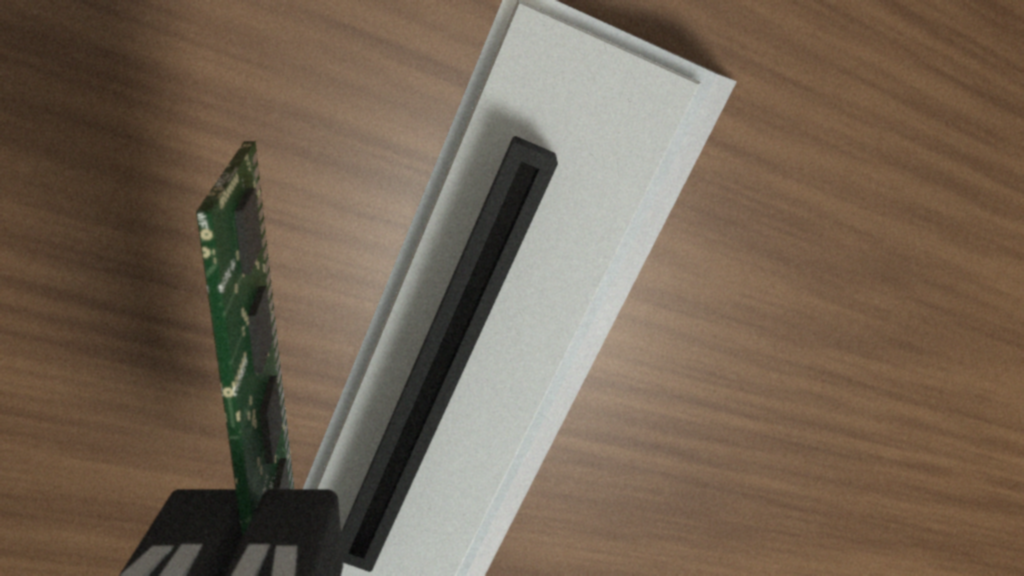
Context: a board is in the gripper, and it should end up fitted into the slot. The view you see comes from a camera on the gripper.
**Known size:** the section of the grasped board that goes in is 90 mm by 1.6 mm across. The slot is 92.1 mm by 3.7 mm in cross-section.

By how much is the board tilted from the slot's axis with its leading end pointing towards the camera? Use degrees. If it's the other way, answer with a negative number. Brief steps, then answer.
If it were straight, the board would be seen about 32° from end-on
It's seen about 32° from end-on
Its tail end leans 32 - 32 = 0°
Answer: 0

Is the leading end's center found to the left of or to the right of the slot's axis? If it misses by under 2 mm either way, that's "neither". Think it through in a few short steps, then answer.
Leading end at (281, 418), slot at (435, 377)
Gap along the axis ≈ 32.4 mm
Pushed straight in, it lands at (322, 337)
Its miss has a component of 120.3 px to the left
Scale that way ≈ 5.16 px/mm
Offset = 120.3 / 5.16 = 23.3 mm
Answer: left

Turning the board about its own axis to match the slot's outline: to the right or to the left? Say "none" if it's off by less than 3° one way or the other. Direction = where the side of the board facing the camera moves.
right

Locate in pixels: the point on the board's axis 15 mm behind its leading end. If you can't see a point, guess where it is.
(268, 473)

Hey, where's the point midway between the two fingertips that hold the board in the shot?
(259, 530)

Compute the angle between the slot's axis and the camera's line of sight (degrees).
26°

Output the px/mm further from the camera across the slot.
4.6

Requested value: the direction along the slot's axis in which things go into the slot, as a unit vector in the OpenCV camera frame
[0.00, -0.35, 0.94]

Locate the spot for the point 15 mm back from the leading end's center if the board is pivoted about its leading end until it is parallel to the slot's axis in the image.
(256, 469)

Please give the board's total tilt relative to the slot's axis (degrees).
7°
